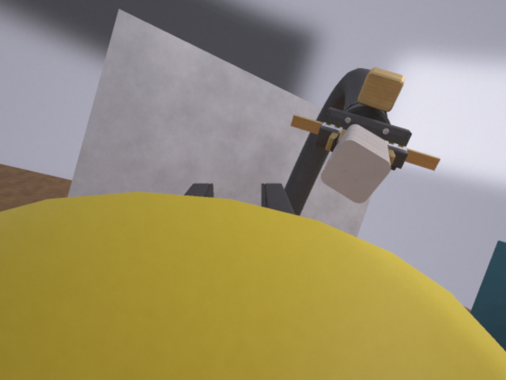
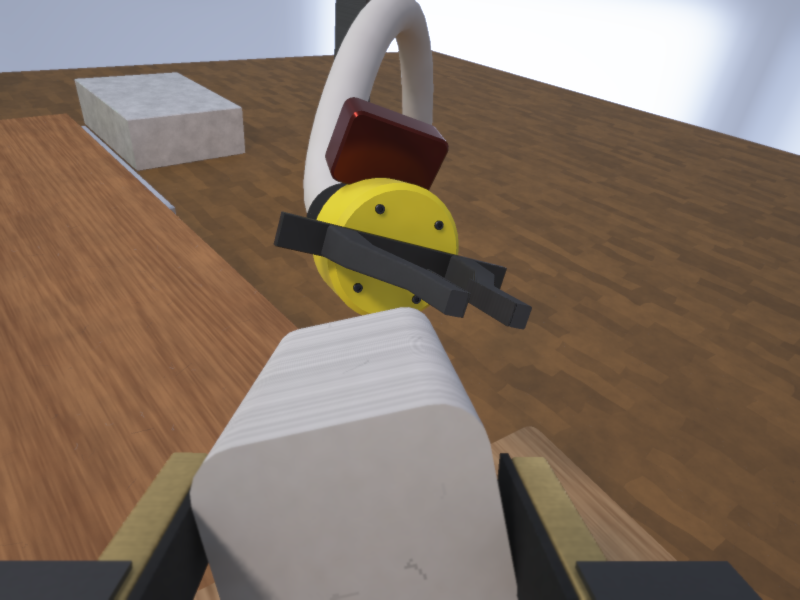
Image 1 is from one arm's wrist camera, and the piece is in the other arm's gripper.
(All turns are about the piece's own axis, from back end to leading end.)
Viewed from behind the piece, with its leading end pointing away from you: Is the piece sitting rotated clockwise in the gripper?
no
